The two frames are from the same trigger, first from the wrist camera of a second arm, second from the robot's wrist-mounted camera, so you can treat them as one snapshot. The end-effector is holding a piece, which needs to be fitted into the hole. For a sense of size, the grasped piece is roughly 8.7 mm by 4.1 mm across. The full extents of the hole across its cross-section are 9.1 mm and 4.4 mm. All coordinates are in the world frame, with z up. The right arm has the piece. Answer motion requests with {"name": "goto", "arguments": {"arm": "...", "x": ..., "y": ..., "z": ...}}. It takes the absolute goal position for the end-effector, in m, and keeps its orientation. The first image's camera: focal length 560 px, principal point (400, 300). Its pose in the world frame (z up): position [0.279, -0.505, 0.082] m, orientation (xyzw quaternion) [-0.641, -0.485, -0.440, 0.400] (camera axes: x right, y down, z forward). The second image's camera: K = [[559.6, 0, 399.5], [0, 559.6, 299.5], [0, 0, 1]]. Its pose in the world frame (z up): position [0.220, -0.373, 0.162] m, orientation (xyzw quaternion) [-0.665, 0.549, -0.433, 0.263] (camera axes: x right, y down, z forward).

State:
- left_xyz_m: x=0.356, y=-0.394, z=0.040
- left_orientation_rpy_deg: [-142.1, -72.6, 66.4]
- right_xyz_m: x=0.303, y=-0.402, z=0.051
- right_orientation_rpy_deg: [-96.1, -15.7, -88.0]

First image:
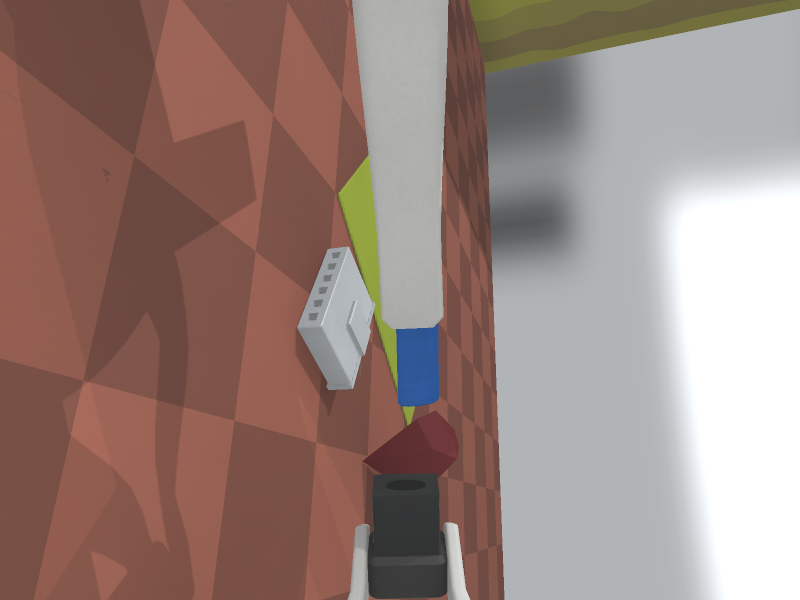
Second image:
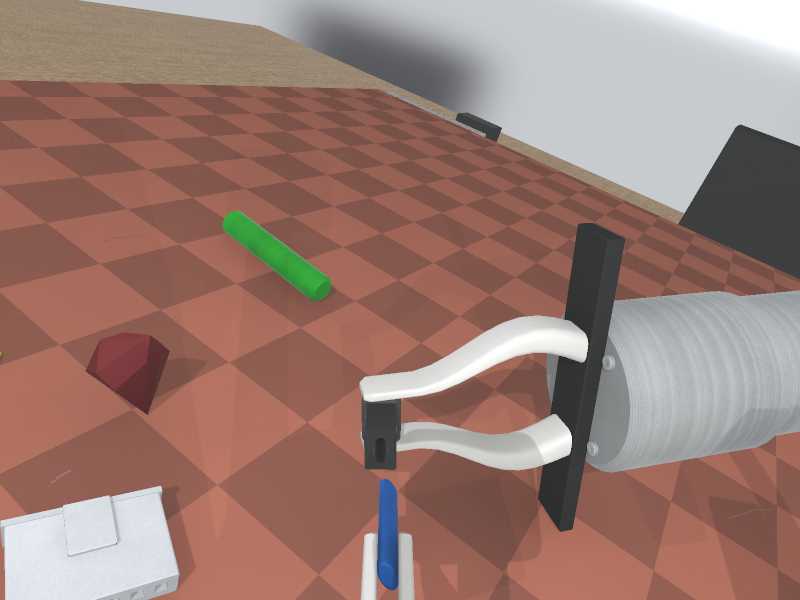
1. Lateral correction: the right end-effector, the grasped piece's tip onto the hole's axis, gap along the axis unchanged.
{"name": "goto", "arguments": {"arm": "right", "x": 0.303, "y": -0.400, "z": 0.047}}
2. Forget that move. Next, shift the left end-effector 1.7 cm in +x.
{"name": "goto", "arguments": {"arm": "left", "x": 0.373, "y": -0.394, "z": 0.040}}
